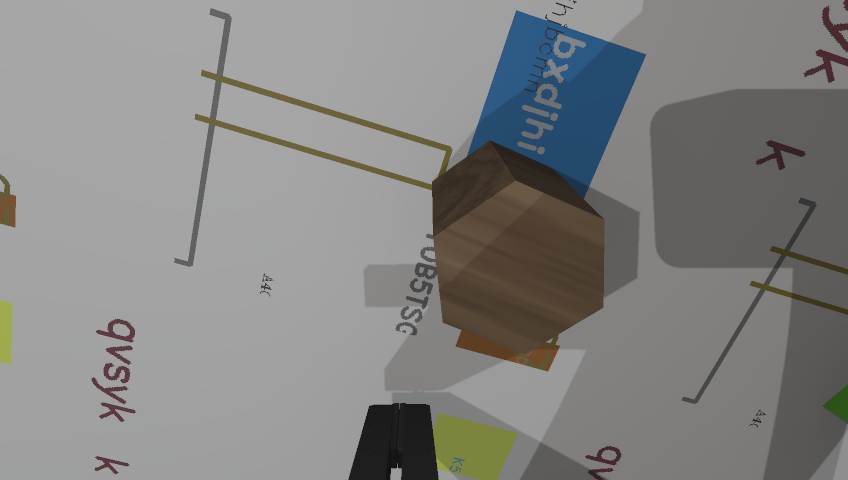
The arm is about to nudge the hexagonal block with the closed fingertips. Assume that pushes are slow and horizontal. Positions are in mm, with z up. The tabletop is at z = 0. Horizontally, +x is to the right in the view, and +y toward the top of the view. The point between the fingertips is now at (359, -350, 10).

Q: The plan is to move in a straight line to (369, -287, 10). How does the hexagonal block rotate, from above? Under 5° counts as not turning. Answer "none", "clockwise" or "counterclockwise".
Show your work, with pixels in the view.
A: The push goes from (400, 412) to (436, 205).
In the view, it goes mostly up.
The center of mass is at (505, 235). Projected to the push's height, it's at (499, 220).
The push's line passes left of the center of mass.
Pushing up, left of the center of mass, turns it clockwise.
Answer: clockwise
